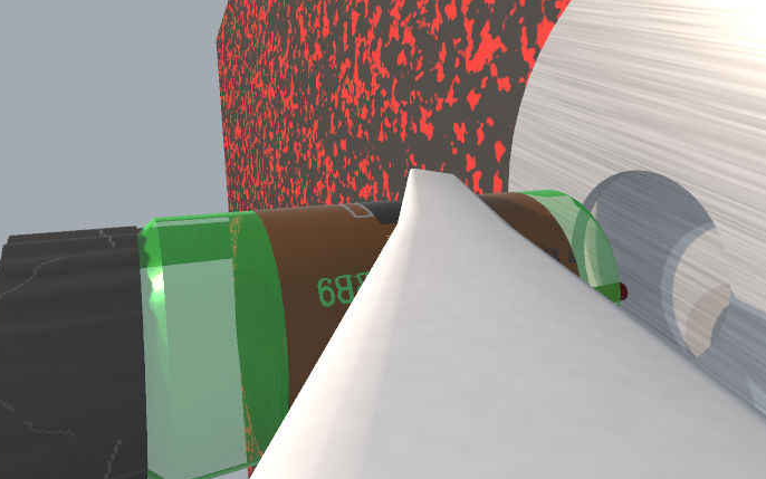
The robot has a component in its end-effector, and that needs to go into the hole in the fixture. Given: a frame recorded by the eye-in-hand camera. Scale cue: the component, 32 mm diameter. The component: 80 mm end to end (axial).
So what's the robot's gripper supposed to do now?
It's lined up and straight, so push it straight in.
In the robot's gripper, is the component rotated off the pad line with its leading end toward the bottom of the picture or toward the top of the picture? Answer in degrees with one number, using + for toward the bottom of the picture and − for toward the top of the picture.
-0.4
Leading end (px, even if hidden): [560, 275]
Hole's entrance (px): [639, 266]
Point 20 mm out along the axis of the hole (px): [566, 279]
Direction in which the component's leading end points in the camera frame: [0.85, -0.03, 0.52]
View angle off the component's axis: 48.9 degrees
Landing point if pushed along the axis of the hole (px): [637, 261]
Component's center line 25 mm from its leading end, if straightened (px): [444, 295]
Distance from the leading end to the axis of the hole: 1 mm
